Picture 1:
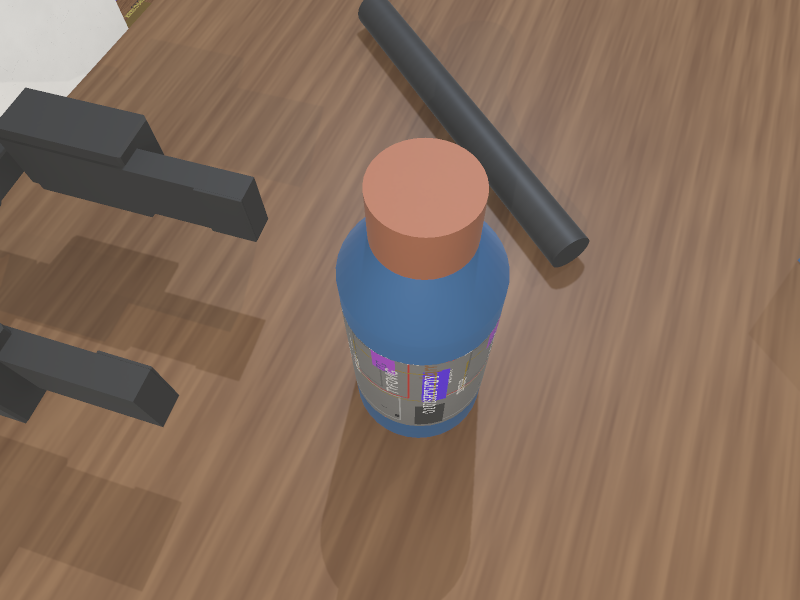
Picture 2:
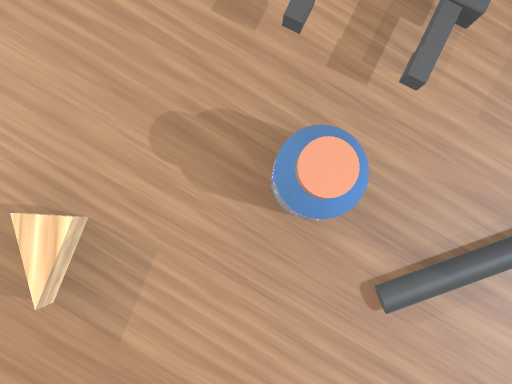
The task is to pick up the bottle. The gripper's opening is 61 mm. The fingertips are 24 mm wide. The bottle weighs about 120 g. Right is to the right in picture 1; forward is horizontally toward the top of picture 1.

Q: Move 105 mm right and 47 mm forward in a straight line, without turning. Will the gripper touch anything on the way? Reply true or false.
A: true
